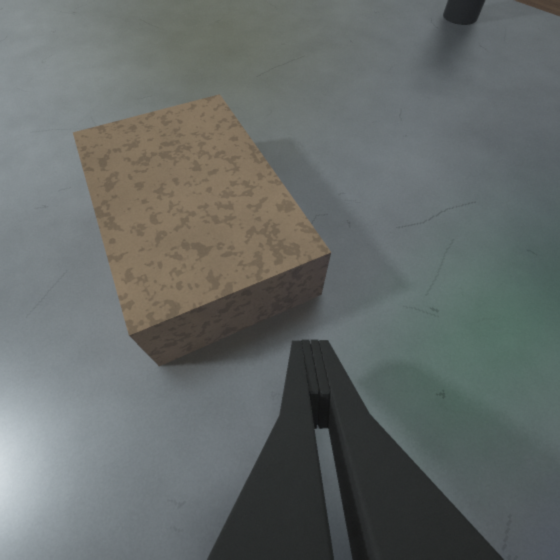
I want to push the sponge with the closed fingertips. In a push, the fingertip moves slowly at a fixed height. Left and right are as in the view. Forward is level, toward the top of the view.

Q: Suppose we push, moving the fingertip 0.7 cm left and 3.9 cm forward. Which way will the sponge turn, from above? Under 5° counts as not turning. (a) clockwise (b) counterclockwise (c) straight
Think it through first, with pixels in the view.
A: The push goes from [309, 354] to [284, 251].
In the view, it goes mostly up.
The center of mass is at [193, 211]. Projected to the push's height, it's at [189, 197].
The push's line passes right of the center of mass.
Pushing up, right of the center of mass, turns it counterclockwise.
Answer: b

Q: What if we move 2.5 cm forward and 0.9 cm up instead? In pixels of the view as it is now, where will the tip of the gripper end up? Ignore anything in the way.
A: [307, 271]

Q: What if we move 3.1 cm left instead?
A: [209, 354]

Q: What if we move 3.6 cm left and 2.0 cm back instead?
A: [180, 423]

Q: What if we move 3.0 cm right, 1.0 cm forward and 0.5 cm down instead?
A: [396, 329]

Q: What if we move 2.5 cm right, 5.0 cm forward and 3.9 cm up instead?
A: [401, 138]
